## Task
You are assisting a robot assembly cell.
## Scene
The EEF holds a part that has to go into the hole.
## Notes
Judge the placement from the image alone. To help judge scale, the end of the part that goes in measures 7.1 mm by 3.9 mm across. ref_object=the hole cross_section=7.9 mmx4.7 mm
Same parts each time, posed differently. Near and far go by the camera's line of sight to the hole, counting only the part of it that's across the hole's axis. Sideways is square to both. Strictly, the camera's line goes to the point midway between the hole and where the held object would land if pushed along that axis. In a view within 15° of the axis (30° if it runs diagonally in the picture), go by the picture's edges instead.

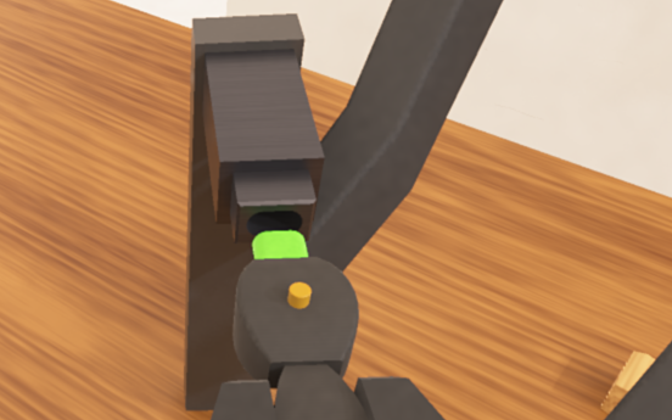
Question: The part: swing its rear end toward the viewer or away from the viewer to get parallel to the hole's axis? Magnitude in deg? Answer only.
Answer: 0 degrees

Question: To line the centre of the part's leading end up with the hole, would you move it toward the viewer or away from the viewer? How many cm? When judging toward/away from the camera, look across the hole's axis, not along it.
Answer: 0.00 cm

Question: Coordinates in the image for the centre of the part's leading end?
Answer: [277, 241]

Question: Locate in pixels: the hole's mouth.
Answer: [274, 223]

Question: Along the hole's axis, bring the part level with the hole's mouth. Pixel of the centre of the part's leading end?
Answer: [274, 223]

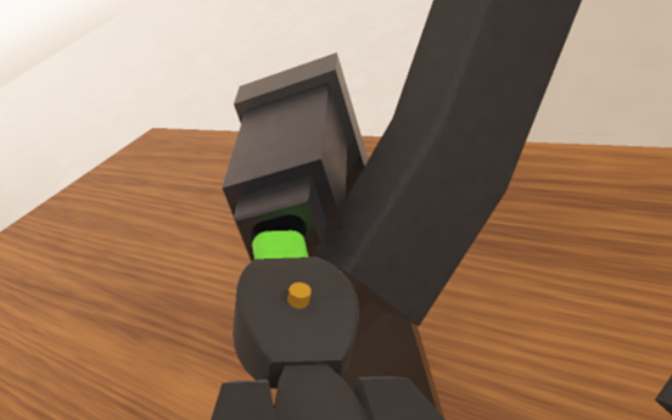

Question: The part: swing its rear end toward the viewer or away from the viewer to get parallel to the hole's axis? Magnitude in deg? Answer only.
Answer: toward, 10 degrees

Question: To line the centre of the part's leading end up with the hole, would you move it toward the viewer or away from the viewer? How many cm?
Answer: toward, 0.02 cm

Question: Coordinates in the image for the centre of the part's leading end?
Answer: [277, 241]

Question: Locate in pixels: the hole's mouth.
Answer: [278, 232]

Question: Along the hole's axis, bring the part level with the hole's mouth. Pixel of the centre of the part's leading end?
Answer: [279, 233]

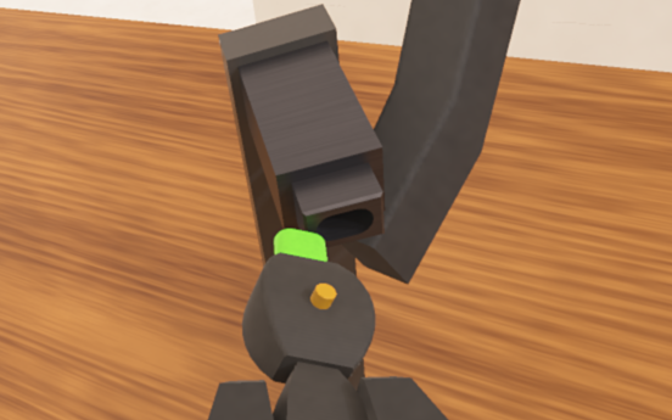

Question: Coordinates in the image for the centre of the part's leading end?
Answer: [299, 241]

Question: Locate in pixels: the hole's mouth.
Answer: [344, 225]

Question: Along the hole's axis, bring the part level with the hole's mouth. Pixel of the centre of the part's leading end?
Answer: [297, 237]

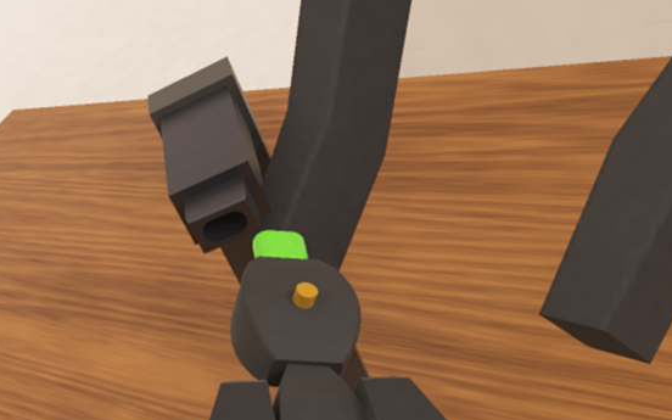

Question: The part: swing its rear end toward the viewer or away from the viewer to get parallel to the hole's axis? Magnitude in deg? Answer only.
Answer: toward, 7 degrees

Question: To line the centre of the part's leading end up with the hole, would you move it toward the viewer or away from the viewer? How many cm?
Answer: away, 1.05 cm

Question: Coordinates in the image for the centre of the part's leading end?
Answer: [278, 241]

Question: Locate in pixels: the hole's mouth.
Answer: [224, 226]

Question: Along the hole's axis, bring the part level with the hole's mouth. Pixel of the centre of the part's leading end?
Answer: [256, 162]

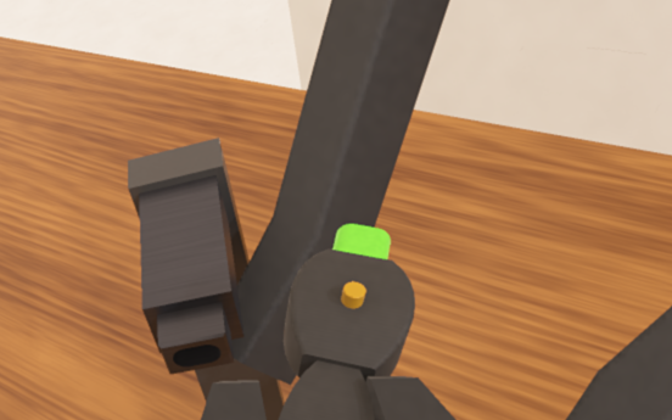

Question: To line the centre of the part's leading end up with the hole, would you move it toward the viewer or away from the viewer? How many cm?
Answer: away, 2.09 cm

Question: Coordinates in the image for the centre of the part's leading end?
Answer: [363, 236]

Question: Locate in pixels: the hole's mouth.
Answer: [196, 355]

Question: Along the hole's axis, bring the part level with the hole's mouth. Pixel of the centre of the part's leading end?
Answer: [361, 227]
